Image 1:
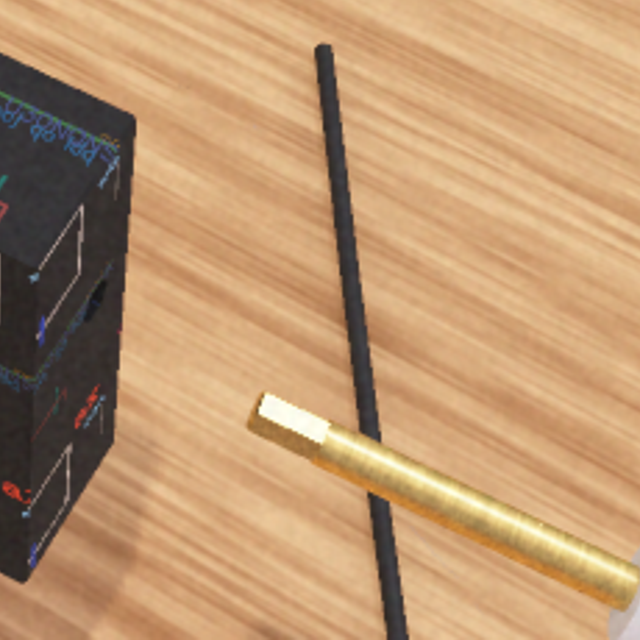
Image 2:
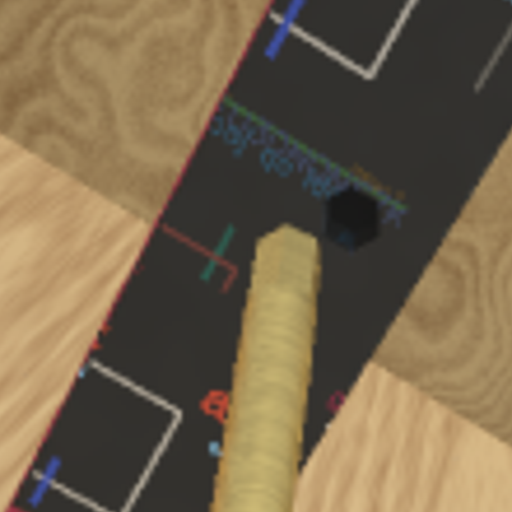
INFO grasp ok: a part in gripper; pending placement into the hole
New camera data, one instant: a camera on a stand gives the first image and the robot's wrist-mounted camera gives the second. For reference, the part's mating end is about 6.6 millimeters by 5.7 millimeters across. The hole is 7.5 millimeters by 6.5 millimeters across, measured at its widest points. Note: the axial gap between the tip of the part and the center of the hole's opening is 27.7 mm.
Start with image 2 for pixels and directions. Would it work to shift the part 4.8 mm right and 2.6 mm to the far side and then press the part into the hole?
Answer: Not yet. Swing the part's tail end 7 degrees left and 15 degrees to the near side, pivoting on its tip. Roll it 3 degrees clockwise, as seen from its tail end. Then make that move, and guide it straight in.
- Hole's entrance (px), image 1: [95, 301]
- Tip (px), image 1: [253, 409]
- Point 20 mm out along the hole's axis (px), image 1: [220, 363]
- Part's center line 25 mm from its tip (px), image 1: [420, 489]
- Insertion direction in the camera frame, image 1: [-0.86, -0.36, 0.37]
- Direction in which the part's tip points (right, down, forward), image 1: [-0.91, -0.41, 0.09]
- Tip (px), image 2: [289, 252]
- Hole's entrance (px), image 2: [350, 219]
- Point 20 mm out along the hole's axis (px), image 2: [334, 271]
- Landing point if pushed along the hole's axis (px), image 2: [317, 181]
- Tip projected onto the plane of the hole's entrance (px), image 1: [78, 321]

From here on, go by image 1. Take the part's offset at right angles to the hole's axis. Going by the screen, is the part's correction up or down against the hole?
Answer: The correction is up on the screen.

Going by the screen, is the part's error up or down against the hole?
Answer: The error is down on the screen.

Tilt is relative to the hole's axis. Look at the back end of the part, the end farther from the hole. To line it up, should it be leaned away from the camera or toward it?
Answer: Toward it

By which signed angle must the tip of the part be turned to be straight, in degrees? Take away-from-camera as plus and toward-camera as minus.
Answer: +17°
